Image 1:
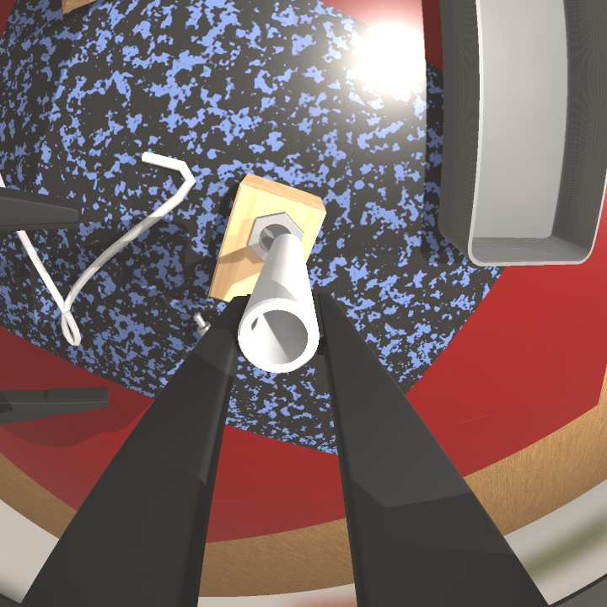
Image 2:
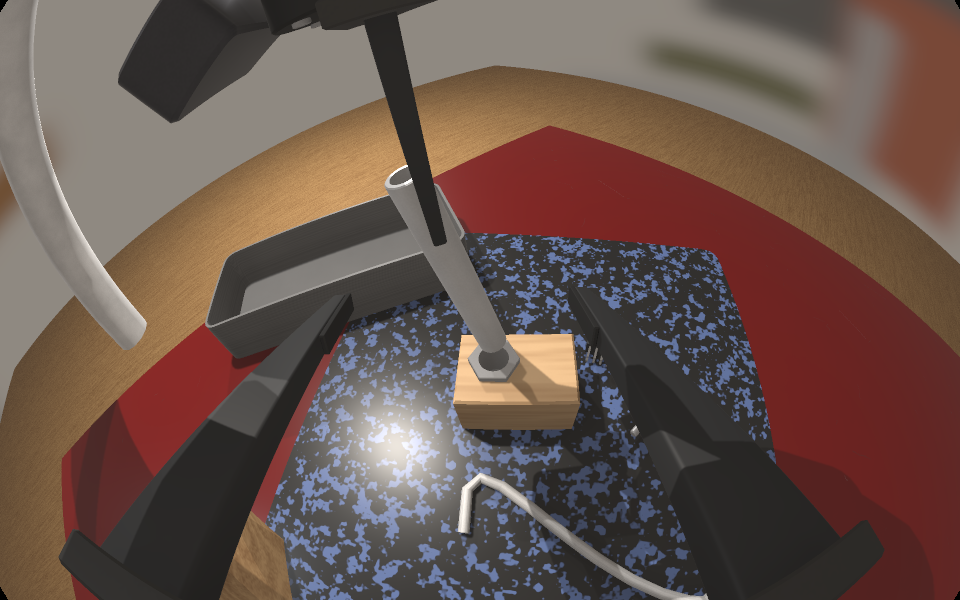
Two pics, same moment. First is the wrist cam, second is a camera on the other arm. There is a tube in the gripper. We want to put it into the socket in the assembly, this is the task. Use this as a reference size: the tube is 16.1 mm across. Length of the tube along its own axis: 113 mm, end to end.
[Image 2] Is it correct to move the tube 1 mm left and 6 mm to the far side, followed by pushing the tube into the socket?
Not yet. That move goes the wrong way. Swing the tube's tail end 12° right and 3° to the far side, pivoting on its tip. Shift the tube 1 mm left and 6 mm to the near side. Then slide it straight in.
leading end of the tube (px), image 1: [286, 249]
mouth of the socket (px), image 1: [275, 239]
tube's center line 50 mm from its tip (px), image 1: [284, 269]
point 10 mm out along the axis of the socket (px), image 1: [274, 246]
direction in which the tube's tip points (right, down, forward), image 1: [-0.03, -0.31, 0.95]
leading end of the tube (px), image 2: [492, 340]
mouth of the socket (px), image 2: [493, 358]
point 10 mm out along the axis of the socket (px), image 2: [492, 348]
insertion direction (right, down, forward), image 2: [0.10, 0.67, 0.73]
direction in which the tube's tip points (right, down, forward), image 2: [0.30, 0.60, 0.75]
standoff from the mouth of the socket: 9 mm
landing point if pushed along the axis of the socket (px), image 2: [493, 349]
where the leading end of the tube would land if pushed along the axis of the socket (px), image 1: [287, 243]
